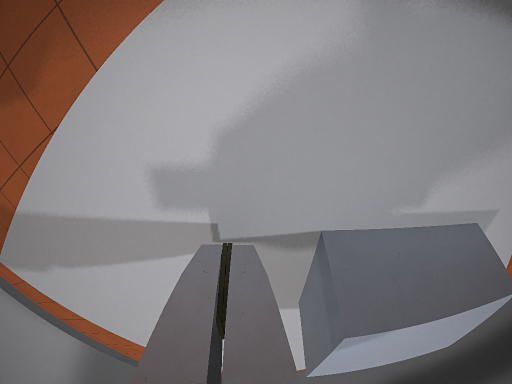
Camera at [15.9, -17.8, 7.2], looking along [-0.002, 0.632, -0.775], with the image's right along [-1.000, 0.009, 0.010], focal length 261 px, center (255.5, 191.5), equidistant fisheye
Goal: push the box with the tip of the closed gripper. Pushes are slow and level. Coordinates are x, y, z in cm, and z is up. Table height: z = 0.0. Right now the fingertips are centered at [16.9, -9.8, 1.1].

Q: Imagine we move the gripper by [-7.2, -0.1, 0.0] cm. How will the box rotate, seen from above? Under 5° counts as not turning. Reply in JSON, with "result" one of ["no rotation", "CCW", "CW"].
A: {"result": "CW"}
